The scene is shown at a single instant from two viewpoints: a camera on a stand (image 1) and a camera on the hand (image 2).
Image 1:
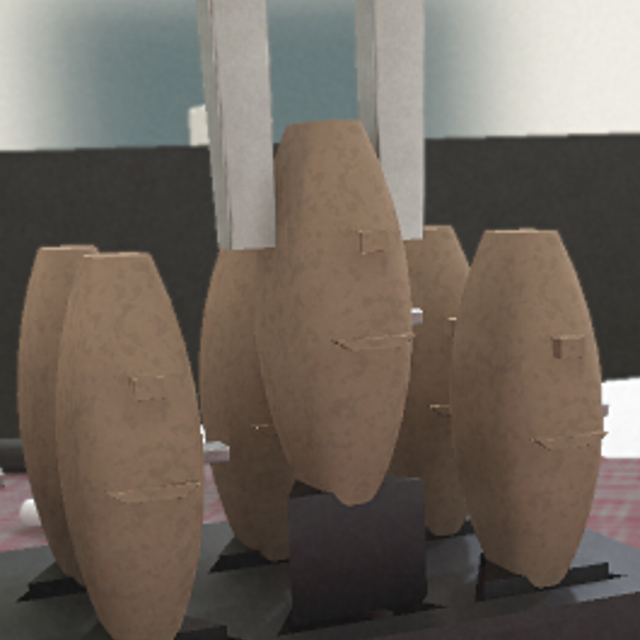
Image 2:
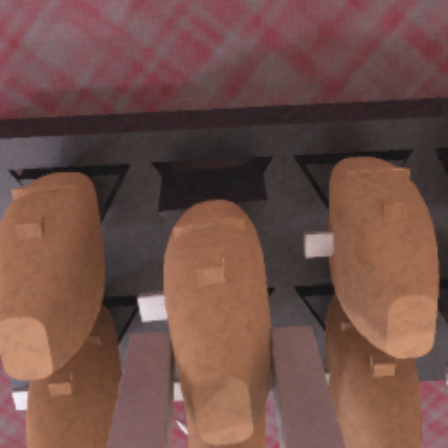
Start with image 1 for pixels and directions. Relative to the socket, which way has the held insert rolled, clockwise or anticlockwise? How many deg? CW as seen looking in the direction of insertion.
4° anticlockwise
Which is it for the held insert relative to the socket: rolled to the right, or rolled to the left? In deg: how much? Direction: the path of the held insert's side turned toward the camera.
4° right
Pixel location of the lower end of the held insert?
(342, 602)
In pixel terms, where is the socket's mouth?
(344, 606)
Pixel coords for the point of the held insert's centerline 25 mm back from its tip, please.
(337, 478)
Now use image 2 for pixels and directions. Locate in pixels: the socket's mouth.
(214, 191)
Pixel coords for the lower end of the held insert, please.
(215, 192)
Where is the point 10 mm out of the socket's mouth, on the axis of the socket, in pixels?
(214, 206)
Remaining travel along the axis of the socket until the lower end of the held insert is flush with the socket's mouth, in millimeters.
1 mm
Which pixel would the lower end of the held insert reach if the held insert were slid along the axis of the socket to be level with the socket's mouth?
(215, 191)
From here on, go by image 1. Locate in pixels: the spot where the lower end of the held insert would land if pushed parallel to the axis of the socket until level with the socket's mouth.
(342, 606)
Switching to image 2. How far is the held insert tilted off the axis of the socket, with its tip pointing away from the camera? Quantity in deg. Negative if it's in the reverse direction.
0
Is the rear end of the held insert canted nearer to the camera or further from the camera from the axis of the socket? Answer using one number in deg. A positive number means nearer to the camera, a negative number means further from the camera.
0
